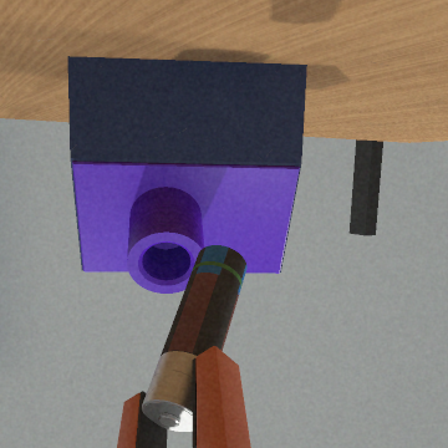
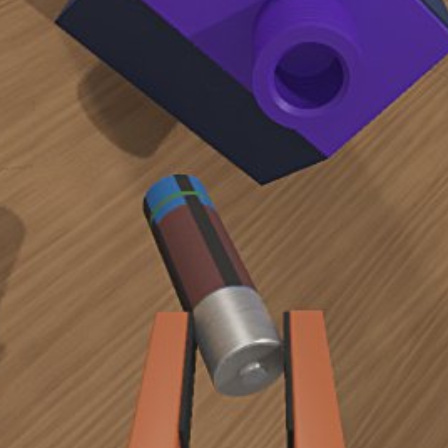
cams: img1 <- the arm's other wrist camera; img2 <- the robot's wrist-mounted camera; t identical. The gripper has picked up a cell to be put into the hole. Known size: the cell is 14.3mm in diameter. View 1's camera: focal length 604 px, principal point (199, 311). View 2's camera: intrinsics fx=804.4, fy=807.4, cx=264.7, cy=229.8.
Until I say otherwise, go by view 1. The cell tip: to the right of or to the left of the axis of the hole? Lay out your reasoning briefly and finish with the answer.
Tip at (222, 262), hole at (166, 264)
Gap along the axis ≈ 35.0 mm
Pushed straight in, it lands at (214, 193)
Its miss has a component of 51.7 px to the right
Scale that way ≈ 2.96 px/mm
Offset = 51.7 / 2.96 = 17.5 mm
Answer: right

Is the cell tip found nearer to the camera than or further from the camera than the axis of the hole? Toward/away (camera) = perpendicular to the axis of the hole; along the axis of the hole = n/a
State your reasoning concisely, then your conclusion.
View 1: tip at (222, 262), hole at (166, 264)
View 2: tip at (174, 200), hole at (308, 80)
Let g be the gap along the axis, d the offset away from view 1's camera, and s the offset to the right in view 1
s ≈ 17.5 mm
In view 1 it looks -0.4 mm out along the axis: 0.63 g + 0.78 d - 0.05 s = -0.4
In view 2 it looks 21.5 mm out along the axis: 0.44 g - 0.62 d - 0.65 s = 21.5
Solving: g = 35.3 mm, d = -27.9 mm
Answer: nearer

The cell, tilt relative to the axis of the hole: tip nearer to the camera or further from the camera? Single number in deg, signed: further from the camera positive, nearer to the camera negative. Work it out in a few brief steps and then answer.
If it were straight, the cell would be seen about 39° from end-on
It's seen about 49° from end-on
Its rear end leans 49 - 39 = 10° further from the camera, so its tip points nearer to the camera
Answer: -10
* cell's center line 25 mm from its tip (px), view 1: (198, 332)
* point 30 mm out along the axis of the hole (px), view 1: (167, 323)
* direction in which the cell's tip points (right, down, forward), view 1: [0.27, -0.77, 0.58]
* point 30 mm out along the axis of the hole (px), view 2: (316, 143)
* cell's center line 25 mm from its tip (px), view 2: (208, 275)
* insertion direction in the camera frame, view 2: [-0.01, -0.60, 0.80]
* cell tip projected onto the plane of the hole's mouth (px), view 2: (185, 121)

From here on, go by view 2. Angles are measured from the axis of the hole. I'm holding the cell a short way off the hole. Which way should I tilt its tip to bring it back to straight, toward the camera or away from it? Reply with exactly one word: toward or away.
away

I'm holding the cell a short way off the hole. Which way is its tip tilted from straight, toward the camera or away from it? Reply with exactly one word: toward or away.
toward

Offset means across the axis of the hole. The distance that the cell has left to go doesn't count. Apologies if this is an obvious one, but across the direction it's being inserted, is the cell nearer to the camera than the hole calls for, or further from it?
further

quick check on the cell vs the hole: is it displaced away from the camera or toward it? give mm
away from the camera, 12.1 mm

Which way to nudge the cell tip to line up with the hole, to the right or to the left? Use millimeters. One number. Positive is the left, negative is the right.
-30.5
